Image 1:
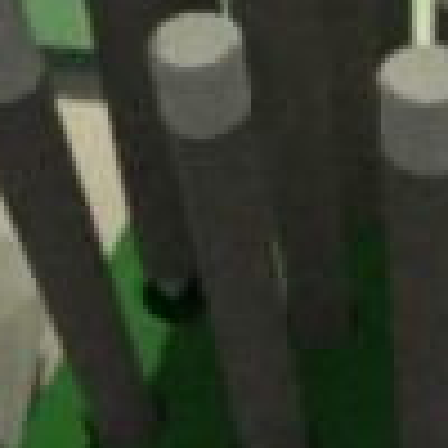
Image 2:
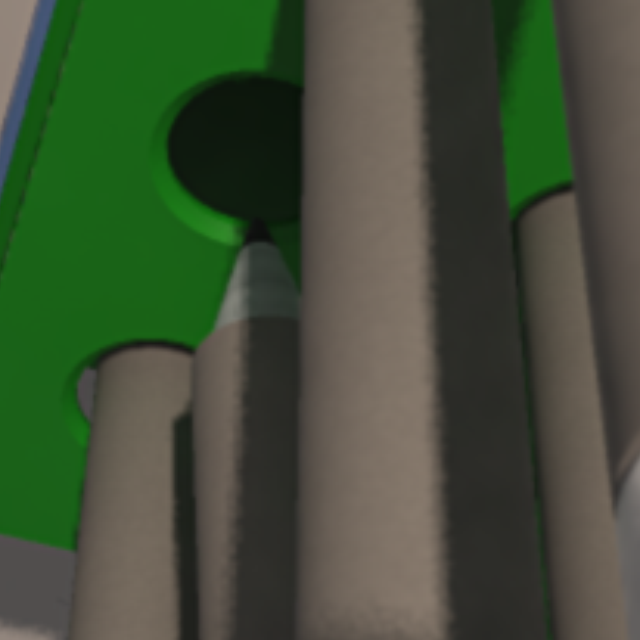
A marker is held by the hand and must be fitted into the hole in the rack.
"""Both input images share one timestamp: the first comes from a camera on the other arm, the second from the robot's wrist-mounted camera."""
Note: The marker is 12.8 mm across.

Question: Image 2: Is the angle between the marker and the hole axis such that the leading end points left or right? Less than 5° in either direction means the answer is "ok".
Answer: ok

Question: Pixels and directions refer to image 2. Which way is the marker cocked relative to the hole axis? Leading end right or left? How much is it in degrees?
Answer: 4° left

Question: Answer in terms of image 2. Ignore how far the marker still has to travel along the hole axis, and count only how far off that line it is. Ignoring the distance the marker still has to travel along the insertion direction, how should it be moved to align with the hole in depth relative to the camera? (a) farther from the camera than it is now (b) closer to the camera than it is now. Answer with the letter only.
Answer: b

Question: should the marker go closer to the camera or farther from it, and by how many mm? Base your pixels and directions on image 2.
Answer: closer to the camera, 5 mm

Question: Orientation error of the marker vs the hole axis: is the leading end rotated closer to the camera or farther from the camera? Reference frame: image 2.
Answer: closer

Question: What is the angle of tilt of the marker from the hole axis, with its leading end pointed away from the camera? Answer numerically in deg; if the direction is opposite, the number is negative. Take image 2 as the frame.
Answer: -4

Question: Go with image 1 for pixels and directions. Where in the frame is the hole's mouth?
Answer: (178, 289)

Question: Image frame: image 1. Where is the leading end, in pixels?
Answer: (176, 299)

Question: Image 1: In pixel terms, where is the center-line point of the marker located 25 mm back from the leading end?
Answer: (164, 233)

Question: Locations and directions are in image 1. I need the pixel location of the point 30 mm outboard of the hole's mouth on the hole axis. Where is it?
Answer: (155, 202)

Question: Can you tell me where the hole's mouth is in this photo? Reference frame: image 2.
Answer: (257, 162)

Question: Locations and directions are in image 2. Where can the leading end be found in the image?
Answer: (257, 223)

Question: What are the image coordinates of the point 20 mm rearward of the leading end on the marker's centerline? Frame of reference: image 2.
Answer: (267, 389)

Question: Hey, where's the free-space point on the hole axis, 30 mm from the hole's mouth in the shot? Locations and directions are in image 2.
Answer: (248, 400)

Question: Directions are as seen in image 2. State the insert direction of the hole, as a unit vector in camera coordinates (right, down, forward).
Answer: [0.00, -0.79, 0.61]

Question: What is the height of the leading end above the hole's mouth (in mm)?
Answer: 3

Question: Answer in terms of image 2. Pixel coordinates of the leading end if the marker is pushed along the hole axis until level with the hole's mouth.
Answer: (258, 204)

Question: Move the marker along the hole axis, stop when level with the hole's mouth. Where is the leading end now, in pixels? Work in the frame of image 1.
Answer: (178, 306)
